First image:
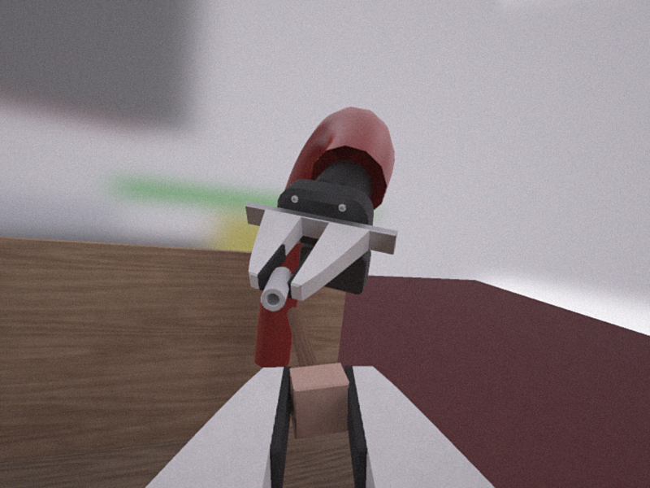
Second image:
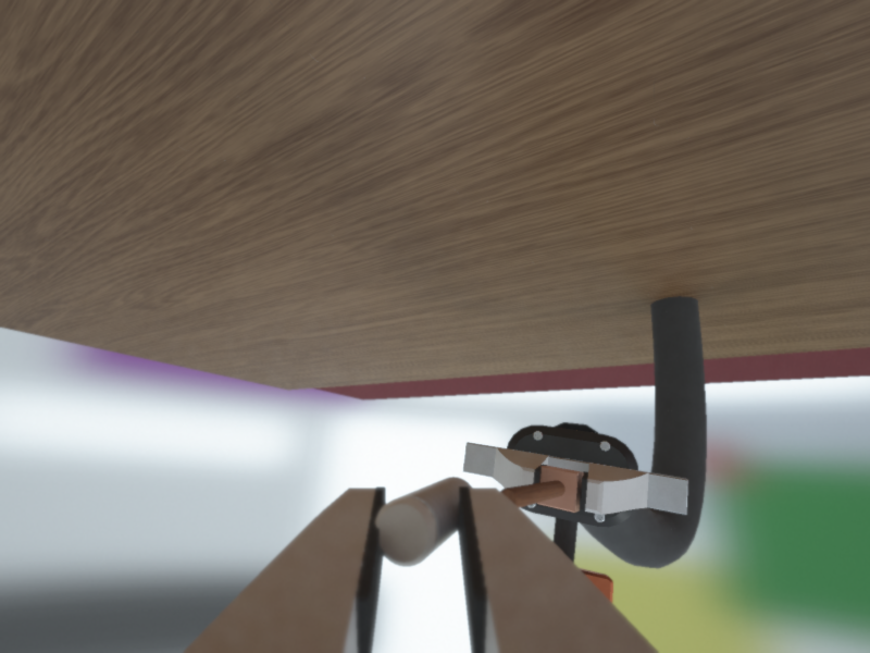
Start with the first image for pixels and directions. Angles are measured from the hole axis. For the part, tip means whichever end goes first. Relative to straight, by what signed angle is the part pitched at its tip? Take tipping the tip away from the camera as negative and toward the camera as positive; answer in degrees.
-5°
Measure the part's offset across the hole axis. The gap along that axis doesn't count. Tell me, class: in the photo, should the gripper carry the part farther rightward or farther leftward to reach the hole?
It should carry it farther leftward.
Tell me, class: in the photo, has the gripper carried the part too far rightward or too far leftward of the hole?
It has carried it too far rightward.
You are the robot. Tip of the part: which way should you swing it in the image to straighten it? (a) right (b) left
a
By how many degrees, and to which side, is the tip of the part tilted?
10° to the left
